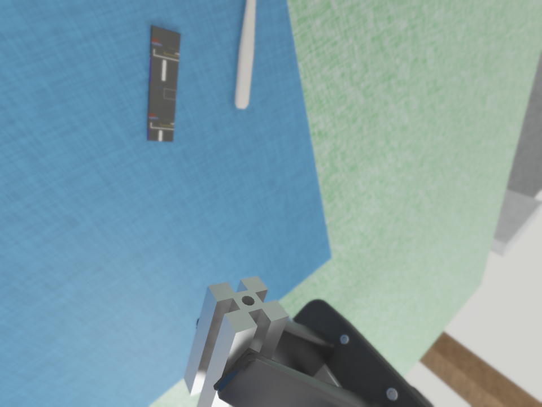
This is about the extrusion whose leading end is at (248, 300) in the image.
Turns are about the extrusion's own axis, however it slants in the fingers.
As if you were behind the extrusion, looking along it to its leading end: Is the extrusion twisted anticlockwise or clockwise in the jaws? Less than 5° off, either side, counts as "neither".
clockwise
